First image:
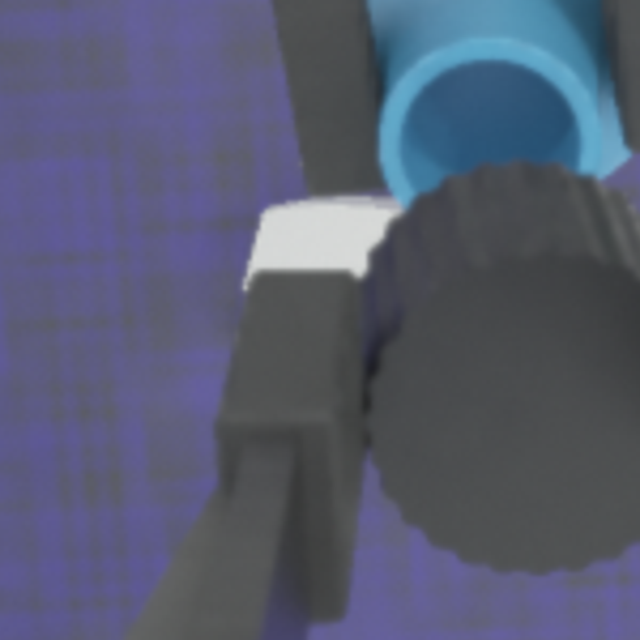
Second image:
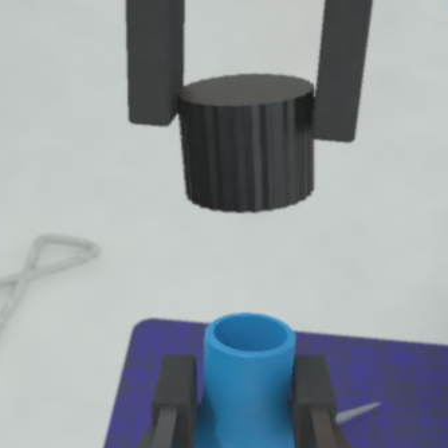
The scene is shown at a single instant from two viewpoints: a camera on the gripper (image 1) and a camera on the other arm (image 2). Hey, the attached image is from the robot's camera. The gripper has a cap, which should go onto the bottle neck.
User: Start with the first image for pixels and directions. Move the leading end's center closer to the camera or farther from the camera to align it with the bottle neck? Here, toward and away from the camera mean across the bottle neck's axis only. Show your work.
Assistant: The first image: leading end at [516, 315], bottle neck at [490, 147]
The second image: leading end at [249, 190], bottle neck at [250, 332]
Let g be the gap along the axis, d the offset away from the first image's camera, and s the offset to the right in the first image
s ≈ 2.2 mm
In the first image it looks 11.9 mm out along the axis: 0.33 g + 0.94 d - 0.01 s = 11.9
In the second image it looks 25.9 mm out along the axis: 0.88 g + 0.48 d + 0.05 s = 25.9
Solving: g = 27.7 mm, d = 3.0 mm
So: Closer

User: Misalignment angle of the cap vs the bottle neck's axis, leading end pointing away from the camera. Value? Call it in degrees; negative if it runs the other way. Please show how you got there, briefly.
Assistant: If it were straight, the cap would be seen about 23° from end-on
It's seen about 23° from end-on
Its back end leans 23 - 23 = 0°
So: 0

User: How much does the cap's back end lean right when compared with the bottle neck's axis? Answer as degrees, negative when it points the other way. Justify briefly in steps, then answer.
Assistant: Leading end at [516, 315]
10 mm back along its center line: [531, 371]
If it were straight, that would be at [516, 373]
The difference has a component of 15.2 px right
At about 14.69 px/mm, that's 15.2 / 14.69 = 1.0 mm
Its back end leans asin(1.0 / 10) = 6° that way, so its leading end points left
So: 6
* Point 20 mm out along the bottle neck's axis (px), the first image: [487, 238]
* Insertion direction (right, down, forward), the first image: [-0.01, -0.46, 0.89]
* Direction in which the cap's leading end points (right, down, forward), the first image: [-0.12, -0.45, 0.89]
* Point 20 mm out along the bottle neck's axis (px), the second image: [257, 237]
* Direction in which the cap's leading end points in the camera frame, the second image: [0.05, 0.83, 0.55]
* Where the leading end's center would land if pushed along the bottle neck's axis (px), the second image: [241, 325]
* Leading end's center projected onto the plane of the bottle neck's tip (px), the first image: [517, 179]

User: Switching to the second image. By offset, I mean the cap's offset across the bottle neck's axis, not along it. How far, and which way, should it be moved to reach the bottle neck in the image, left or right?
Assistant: 1.9 mm right
